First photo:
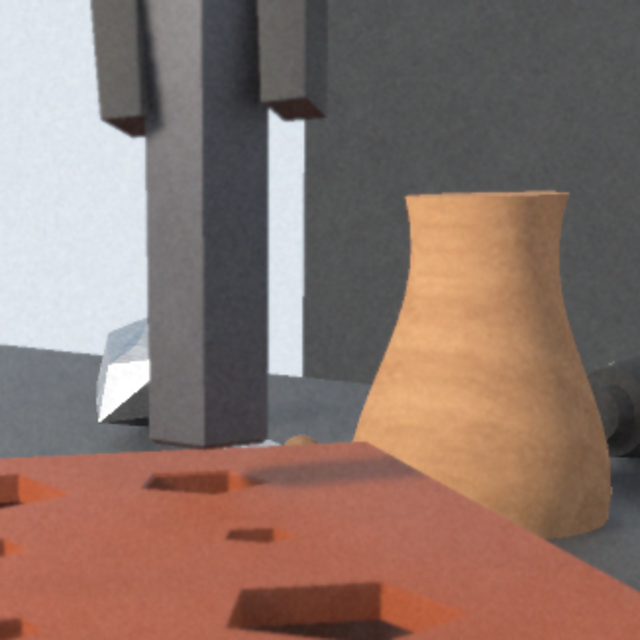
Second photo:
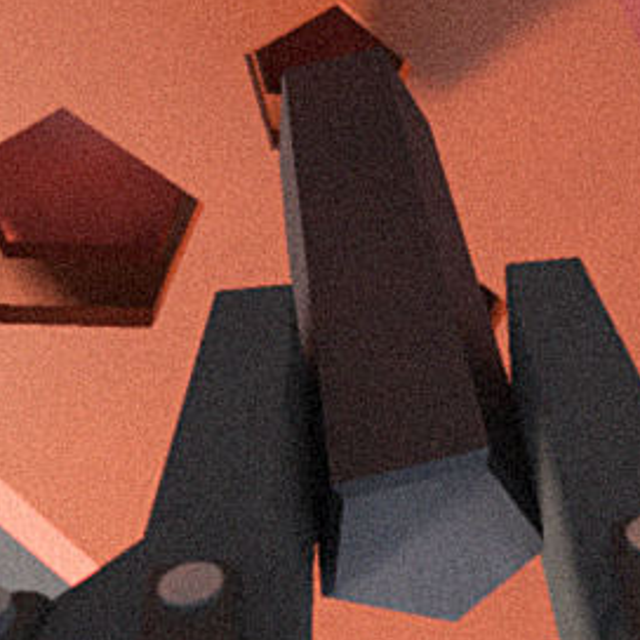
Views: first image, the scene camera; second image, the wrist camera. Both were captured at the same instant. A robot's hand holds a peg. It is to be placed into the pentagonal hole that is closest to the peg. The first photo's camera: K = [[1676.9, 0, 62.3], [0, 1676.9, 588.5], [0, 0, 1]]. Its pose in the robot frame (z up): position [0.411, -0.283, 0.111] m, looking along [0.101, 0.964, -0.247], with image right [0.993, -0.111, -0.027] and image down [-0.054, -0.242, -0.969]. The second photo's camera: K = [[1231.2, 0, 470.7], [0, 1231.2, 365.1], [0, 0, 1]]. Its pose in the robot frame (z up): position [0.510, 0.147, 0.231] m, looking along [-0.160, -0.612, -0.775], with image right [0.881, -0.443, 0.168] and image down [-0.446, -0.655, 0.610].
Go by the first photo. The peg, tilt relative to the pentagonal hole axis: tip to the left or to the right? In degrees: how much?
0.0 degrees
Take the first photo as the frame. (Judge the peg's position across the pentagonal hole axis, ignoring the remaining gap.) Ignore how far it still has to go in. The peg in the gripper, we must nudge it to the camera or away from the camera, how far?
Away from the camera, 1.4 mm.
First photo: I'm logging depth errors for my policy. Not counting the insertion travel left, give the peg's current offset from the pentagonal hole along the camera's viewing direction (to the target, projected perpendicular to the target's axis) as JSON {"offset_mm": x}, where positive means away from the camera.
{"offset_mm": -1.4}
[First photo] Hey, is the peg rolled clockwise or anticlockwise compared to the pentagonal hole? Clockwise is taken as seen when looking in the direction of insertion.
Clockwise
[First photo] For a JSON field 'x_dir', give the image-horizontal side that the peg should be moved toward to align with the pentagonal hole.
left
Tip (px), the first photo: (210, 440)
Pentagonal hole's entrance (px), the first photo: (202, 481)
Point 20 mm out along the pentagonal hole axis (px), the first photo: (201, 388)
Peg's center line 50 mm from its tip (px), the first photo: (209, 197)
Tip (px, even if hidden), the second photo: (347, 116)
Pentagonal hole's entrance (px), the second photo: (329, 88)
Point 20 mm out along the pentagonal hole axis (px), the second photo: (340, 145)
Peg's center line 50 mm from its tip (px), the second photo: (383, 294)
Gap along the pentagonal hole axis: 9.0 mm
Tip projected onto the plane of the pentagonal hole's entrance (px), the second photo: (342, 91)
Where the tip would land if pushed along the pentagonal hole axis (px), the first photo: (210, 482)
